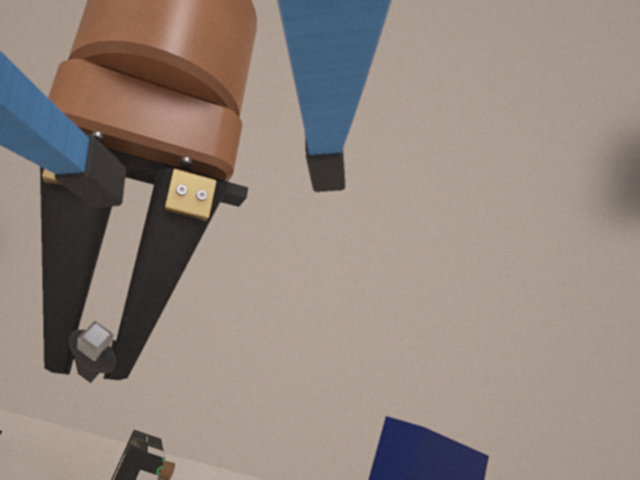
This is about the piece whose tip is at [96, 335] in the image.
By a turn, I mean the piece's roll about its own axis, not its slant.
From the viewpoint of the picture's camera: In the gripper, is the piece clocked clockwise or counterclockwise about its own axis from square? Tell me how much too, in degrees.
Clockwise, 28°
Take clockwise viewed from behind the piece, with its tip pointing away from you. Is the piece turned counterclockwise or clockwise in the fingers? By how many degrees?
Counterclockwise, 28°
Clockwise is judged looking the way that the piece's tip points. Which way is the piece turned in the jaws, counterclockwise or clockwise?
Counterclockwise
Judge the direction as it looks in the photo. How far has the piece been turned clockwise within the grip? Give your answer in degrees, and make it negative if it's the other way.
28
